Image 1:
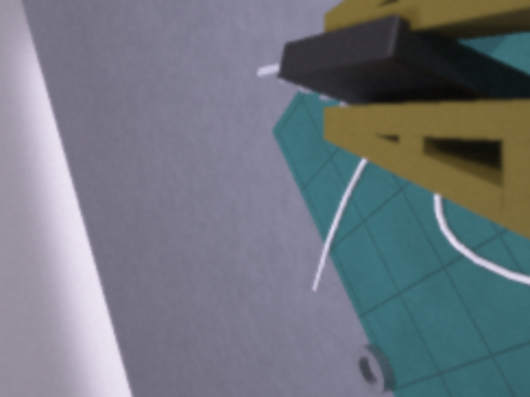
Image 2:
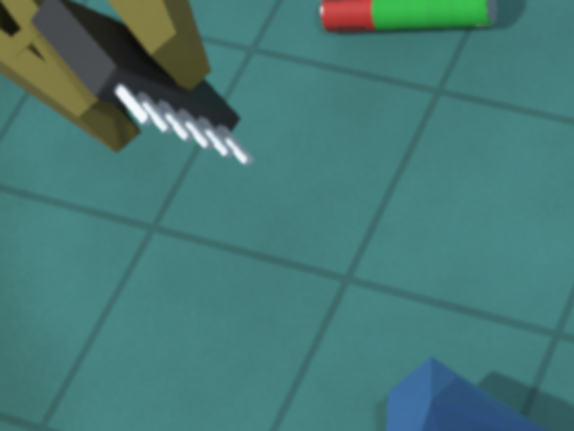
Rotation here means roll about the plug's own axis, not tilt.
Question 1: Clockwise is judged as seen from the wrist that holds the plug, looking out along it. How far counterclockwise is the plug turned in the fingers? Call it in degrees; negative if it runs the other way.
-16.7
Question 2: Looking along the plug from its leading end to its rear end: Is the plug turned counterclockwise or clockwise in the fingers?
counterclockwise
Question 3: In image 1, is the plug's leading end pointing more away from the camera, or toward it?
away
